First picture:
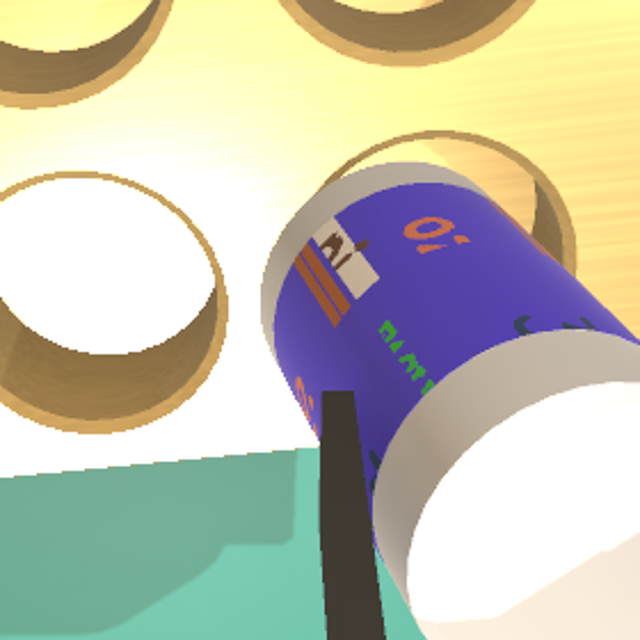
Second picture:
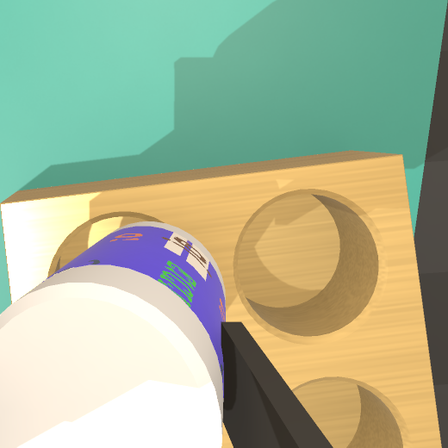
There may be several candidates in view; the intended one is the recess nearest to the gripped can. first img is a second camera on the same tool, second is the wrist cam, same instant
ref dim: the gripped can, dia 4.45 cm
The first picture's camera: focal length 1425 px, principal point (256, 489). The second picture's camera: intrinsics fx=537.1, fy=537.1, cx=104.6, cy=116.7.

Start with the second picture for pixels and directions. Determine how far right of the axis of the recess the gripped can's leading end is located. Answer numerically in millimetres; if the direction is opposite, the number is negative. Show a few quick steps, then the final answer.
Leading end at (151, 293), recess at (124, 289)
Gap along the axis ≈ 4.9 mm
Pushed straight in, it lands at (150, 288)
Its miss has a component of 25.9 px right
Scale that way ≈ 3.16 px/mm
Offset = 25.9 / 3.16 = 8.2 mm
=> +8.2

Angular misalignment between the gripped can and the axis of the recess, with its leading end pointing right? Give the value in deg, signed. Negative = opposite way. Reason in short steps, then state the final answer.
Leading end at (151, 293)
50 mm back along its center line: (119, 354)
If it were straight, that would be at (173, 363)
The difference has a component of 51.0 px left
At about 4.63 px/mm, that's 51.0 / 4.63 = 11.0 mm
Its tail end leans asin(11.0 / 50) = 13° that way, so its leading end points right
=> +13

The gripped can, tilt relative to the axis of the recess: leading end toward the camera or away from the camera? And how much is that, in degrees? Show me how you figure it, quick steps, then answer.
Leading end at (151, 293)
50 mm back along its center line: (119, 354)
If it were straight, that would be at (173, 363)
The difference has a component of 18.5 px toward the camera
At about 4.68 px/mm, that's 18.5 / 4.68 = 4.0 mm
Its tail end leans asin(4.0 / 50) = 5° that way, so its leading end points away from the camera
=> away, 5°
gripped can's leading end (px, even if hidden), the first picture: (384, 285)
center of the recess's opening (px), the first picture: (431, 273)
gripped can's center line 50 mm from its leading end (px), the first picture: (495, 431)
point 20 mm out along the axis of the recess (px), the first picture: (445, 321)
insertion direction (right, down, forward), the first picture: [0.00, -0.51, 0.86]
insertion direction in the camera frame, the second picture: [-0.01, 0.02, 1.00]
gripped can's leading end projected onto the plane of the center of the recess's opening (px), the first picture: (382, 274)
